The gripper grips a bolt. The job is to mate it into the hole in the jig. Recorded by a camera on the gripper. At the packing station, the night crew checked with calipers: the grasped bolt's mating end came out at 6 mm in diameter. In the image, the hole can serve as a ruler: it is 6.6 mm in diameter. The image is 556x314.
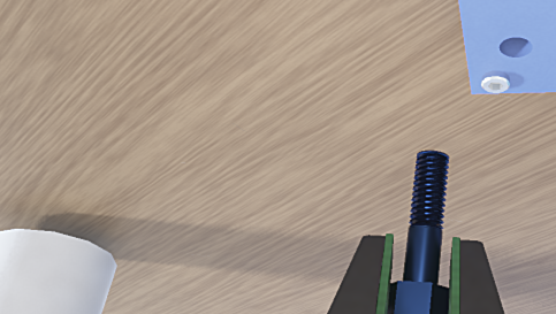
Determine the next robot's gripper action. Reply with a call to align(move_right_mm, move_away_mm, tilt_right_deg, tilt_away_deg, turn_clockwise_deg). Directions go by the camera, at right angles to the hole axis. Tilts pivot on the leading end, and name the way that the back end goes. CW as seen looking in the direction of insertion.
align(14.9, 2.6, 3, -10, 0)
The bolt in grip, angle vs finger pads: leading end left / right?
Right
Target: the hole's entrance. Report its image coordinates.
(515, 47)
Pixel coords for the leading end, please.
(433, 155)
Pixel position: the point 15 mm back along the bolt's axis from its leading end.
(424, 241)
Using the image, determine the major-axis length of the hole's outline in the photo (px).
33
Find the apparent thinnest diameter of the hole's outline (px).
20
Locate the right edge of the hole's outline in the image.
(532, 47)
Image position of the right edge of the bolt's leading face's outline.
(449, 156)
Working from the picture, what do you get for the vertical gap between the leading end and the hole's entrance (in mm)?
26.1
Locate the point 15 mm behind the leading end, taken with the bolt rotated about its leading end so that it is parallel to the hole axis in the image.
(428, 237)
